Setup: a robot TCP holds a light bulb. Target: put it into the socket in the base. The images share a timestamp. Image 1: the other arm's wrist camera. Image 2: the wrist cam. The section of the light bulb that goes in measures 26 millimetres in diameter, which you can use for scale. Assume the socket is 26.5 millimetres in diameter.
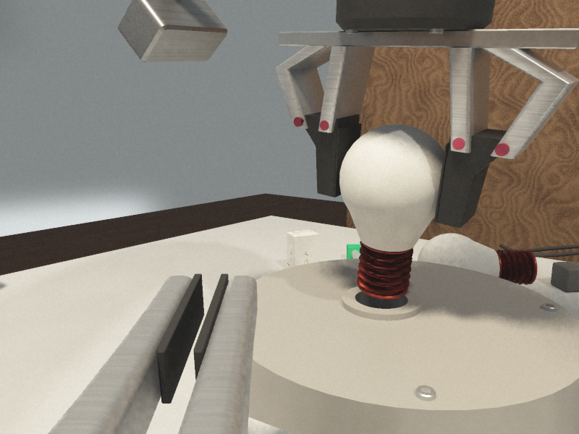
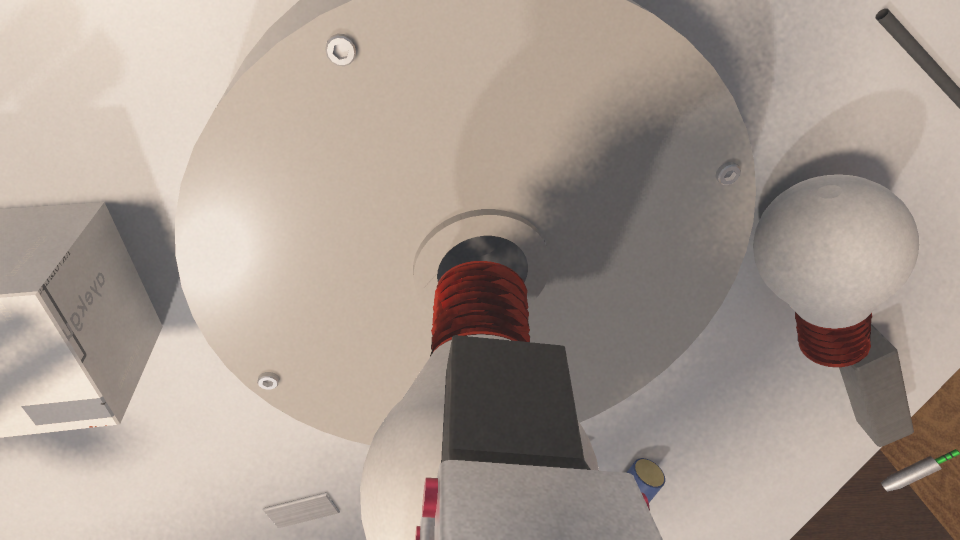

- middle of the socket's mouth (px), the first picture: (381, 298)
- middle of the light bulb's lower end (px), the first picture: (382, 286)
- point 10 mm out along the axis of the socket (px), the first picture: (381, 279)
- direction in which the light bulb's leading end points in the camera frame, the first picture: [-0.01, 0.93, 0.37]
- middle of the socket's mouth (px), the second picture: (483, 273)
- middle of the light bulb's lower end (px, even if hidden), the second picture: (480, 291)
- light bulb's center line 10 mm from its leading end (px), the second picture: (480, 318)
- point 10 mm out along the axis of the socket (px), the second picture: (488, 296)
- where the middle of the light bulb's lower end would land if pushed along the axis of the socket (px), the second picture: (477, 276)
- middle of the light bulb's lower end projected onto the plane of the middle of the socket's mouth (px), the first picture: (381, 299)

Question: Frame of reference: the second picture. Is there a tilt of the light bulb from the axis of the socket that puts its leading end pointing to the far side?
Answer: no

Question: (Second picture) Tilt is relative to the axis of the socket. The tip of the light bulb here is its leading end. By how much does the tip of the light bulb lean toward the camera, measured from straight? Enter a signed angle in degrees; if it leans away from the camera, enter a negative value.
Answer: 5°

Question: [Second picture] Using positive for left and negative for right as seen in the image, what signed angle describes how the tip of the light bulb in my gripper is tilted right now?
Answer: -9°

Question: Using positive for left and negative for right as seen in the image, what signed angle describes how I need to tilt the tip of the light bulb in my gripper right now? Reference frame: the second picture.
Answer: 9°

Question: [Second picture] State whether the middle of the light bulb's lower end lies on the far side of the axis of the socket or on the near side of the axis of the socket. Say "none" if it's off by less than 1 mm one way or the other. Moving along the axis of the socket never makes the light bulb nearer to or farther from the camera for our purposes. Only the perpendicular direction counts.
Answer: none

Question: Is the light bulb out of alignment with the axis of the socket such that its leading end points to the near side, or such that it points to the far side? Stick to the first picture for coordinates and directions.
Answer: far side

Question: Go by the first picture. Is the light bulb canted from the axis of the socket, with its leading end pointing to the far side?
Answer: yes

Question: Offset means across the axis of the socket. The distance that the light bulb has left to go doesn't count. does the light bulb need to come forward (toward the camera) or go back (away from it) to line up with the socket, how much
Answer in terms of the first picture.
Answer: back, 2 mm
